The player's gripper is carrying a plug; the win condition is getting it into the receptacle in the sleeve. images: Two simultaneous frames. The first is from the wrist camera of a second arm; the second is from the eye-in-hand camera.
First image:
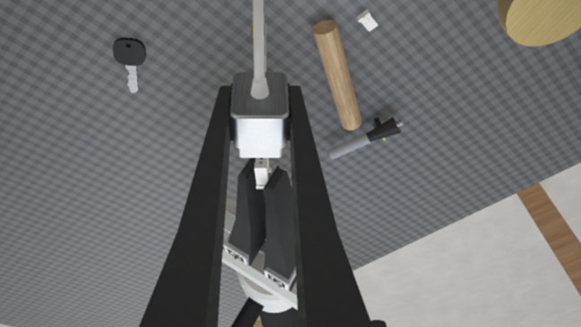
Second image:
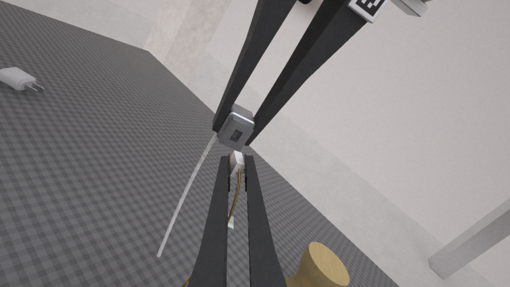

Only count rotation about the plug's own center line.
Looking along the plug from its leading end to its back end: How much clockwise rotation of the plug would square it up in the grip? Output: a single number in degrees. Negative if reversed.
27

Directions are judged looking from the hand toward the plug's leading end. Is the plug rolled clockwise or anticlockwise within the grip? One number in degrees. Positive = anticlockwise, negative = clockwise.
-27

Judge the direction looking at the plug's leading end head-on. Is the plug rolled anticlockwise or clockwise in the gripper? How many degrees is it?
anticlockwise, 27°
